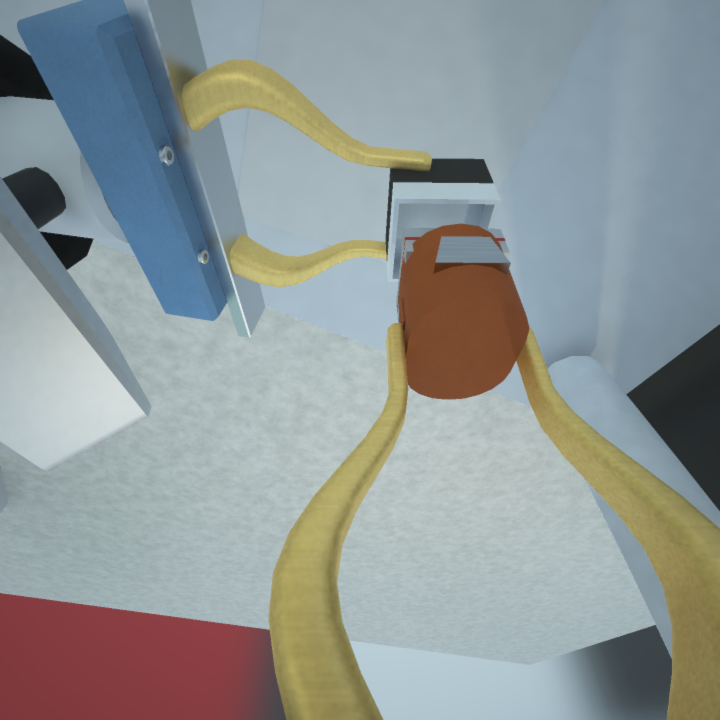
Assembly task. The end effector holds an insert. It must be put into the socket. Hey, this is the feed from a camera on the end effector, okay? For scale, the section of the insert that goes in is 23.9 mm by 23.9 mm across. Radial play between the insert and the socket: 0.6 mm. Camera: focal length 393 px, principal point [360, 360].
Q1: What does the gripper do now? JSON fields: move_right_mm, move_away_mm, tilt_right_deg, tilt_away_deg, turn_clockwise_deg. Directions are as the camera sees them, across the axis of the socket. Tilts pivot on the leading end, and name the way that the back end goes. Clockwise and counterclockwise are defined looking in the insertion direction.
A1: {"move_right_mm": 0.0, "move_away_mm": 0.0, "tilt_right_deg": 0, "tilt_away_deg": 0, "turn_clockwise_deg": 0}
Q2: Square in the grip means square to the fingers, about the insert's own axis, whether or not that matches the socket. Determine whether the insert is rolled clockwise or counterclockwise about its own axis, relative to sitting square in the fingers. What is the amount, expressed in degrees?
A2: 0°
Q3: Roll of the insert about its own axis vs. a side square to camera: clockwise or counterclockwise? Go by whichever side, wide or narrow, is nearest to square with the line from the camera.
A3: Clockwise
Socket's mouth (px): [439, 244]
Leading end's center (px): [443, 265]
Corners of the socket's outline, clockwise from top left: [399, 203], [494, 204], [472, 279], [392, 278]
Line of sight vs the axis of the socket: 36°
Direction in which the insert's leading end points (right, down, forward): [0.00, -0.78, 0.63]
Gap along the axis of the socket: 0.0095 m
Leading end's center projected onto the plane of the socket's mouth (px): [439, 244]
